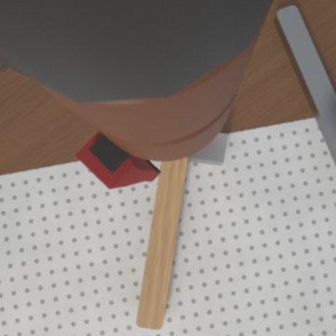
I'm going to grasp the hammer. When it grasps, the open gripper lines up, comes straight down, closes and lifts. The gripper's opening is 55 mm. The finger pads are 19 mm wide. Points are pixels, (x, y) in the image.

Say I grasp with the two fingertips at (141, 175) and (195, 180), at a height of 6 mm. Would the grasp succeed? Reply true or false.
true
